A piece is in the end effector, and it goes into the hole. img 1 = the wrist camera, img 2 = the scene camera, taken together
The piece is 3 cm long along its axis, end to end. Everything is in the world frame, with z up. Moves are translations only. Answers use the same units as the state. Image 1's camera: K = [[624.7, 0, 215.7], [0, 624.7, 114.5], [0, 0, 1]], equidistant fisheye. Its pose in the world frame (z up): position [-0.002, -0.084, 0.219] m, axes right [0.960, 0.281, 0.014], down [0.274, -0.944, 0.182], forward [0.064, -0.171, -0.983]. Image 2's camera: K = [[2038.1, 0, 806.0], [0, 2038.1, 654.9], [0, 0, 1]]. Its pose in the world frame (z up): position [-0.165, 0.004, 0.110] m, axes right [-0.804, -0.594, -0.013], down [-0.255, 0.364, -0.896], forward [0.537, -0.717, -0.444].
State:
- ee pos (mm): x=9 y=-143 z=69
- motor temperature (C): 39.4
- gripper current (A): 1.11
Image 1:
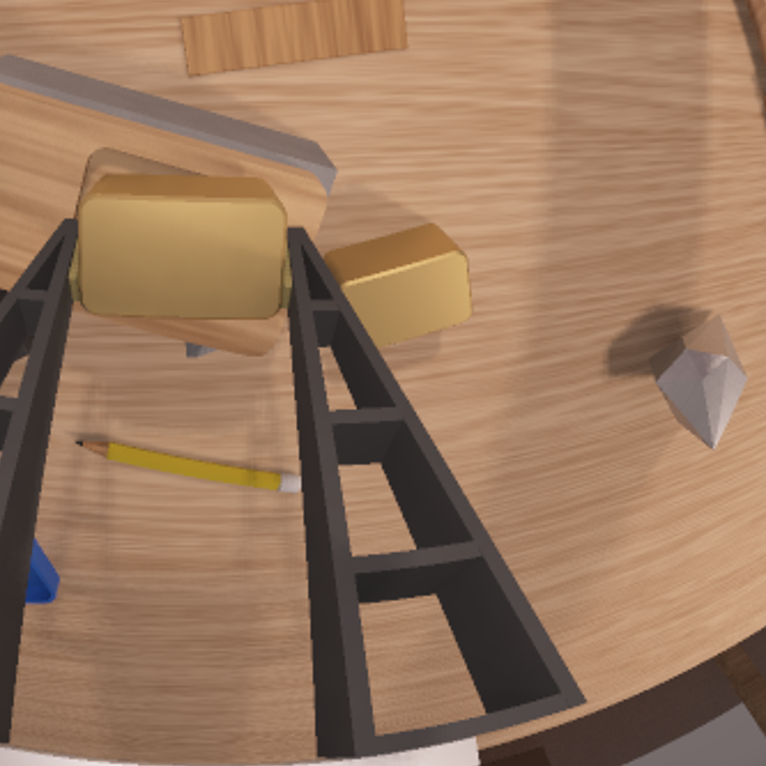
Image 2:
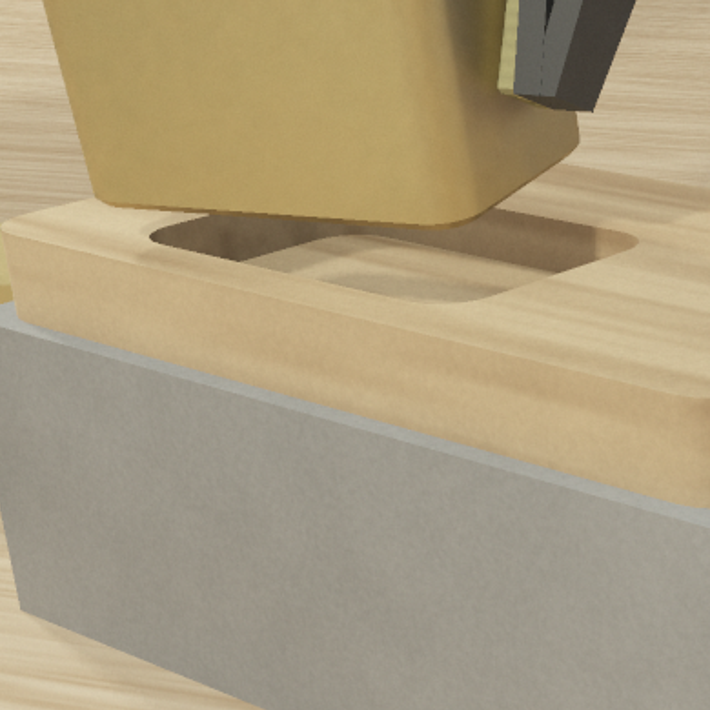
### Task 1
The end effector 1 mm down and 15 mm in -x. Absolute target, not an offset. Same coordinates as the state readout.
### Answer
x=-6 y=-143 z=68
